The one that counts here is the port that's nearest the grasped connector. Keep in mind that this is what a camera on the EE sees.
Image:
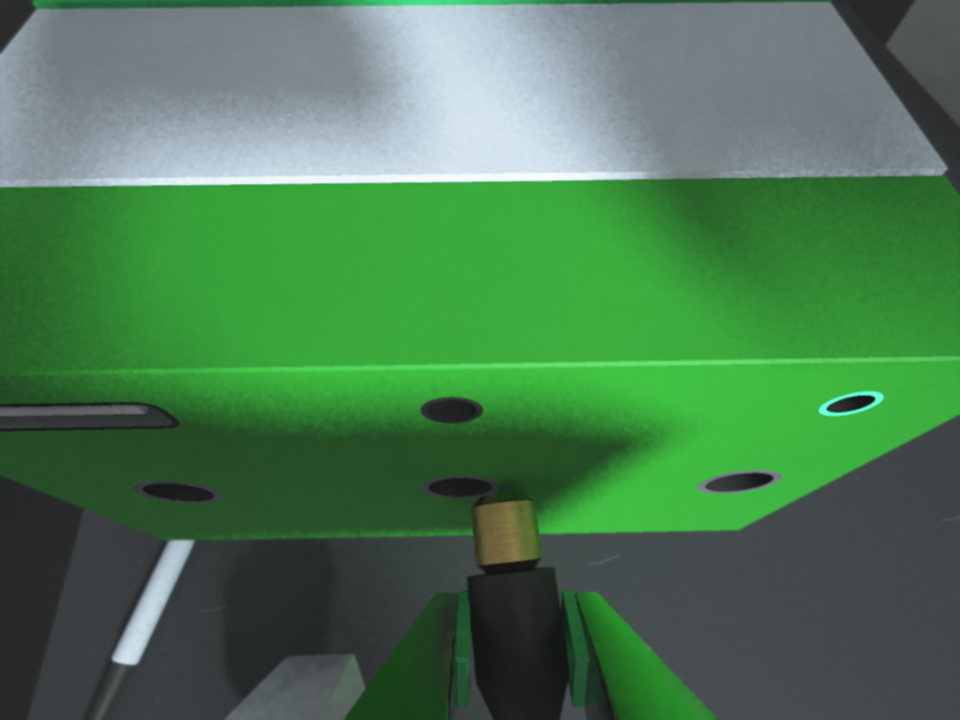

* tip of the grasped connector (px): [501, 495]
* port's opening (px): [460, 487]
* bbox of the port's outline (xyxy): [428, 477, 492, 496]
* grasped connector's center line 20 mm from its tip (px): [514, 607]
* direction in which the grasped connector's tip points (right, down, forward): [-0.11, -0.93, 0.35]
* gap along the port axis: 2 mm
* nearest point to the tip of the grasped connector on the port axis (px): [460, 499]
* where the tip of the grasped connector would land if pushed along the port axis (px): [500, 483]

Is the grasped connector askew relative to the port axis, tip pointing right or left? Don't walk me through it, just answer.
left

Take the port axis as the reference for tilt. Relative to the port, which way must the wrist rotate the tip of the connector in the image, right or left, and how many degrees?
Right, 5 degrees

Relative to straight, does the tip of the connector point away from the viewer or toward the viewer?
toward

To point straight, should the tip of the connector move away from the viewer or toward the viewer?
away

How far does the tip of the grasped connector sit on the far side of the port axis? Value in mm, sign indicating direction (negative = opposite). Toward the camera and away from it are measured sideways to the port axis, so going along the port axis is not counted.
-3

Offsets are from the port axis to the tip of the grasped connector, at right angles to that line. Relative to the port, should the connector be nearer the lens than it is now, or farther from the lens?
Farther
